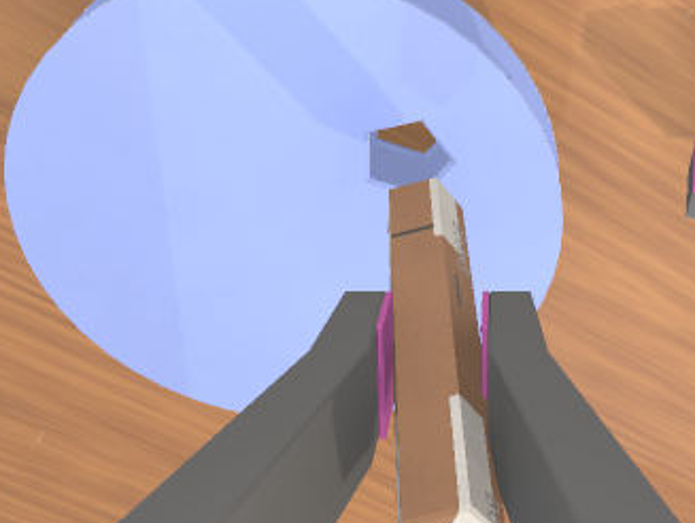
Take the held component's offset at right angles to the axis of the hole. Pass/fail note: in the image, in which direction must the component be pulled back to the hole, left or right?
Left
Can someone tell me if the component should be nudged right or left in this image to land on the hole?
It should be nudged left.
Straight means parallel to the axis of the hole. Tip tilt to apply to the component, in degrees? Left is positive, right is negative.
-7°
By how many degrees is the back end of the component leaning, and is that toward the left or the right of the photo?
7°, toward the right.
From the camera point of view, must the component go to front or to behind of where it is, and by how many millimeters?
To front, 4 mm
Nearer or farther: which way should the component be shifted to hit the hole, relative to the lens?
Nearer
